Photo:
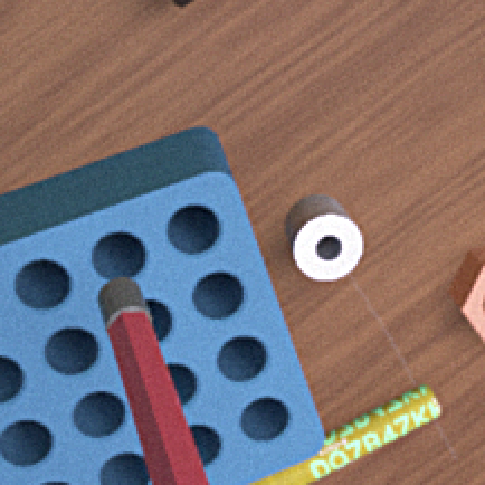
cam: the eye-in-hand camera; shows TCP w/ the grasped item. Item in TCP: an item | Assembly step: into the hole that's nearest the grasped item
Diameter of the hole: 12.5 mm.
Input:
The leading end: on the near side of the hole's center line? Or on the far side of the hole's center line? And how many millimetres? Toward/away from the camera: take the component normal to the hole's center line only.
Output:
1 mm to the near side

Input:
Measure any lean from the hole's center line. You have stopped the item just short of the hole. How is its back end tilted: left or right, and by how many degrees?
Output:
Right, 11°

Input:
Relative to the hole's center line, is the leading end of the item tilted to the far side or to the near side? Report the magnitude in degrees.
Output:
10° to the near side

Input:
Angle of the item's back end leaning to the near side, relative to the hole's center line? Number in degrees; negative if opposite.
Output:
-10
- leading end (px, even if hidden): (118, 293)
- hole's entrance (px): (119, 258)
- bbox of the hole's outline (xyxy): [91, 233, 146, 283]
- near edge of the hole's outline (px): (119, 233)
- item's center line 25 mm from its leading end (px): (142, 367)
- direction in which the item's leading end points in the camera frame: [-0.38, -0.39, 0.84]
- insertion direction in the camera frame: [-0.22, -0.23, 0.95]
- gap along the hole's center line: 22 mm
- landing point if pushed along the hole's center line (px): (118, 253)
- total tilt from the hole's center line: 15°
